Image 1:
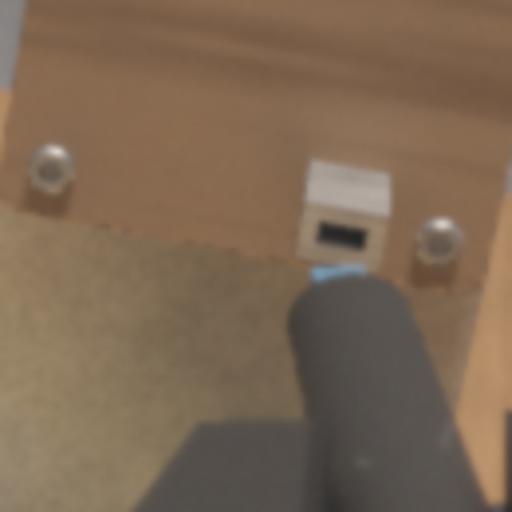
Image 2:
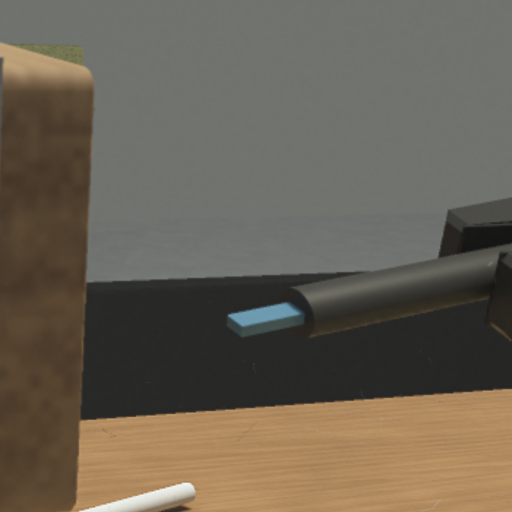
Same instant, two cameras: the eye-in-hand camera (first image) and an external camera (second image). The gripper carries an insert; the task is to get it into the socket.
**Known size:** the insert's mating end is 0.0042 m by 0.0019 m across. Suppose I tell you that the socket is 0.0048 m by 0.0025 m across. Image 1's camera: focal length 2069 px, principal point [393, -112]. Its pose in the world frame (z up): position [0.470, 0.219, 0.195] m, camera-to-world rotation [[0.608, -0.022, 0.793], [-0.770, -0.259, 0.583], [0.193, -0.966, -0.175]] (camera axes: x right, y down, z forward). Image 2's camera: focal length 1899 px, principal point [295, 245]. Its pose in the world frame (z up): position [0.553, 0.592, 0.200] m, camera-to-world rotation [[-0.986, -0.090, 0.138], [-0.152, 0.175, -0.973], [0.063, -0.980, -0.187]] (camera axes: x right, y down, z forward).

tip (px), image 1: [337, 277]
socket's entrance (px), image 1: [341, 236]
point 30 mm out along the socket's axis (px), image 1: [331, 363]
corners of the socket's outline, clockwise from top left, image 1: [319, 220], [368, 229], [364, 253], [314, 244]
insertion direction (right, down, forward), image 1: [0.00, -0.18, 0.98]
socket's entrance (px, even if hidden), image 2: [64, 377]
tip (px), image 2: [234, 326]
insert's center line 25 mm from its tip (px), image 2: [365, 298]
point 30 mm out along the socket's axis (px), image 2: [245, 363]
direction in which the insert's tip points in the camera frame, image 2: [-0.82, 0.15, -0.55]
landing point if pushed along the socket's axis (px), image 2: [68, 337]
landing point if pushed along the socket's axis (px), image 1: [346, 173]
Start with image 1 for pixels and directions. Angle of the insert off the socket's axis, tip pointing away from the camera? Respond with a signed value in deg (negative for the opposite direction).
+5
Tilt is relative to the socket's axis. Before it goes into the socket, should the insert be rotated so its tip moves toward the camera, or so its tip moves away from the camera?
It should be rotated so its tip moves toward the camera.
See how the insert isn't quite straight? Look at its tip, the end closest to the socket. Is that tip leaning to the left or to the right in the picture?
Left
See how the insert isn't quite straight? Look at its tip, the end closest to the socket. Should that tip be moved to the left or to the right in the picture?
Right
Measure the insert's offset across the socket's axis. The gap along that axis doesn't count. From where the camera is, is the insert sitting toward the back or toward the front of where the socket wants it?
front
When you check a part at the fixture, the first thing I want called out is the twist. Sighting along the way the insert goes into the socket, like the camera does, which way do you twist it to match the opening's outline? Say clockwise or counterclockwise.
clockwise
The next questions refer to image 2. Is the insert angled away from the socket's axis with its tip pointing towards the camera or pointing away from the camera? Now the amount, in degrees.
4° towards
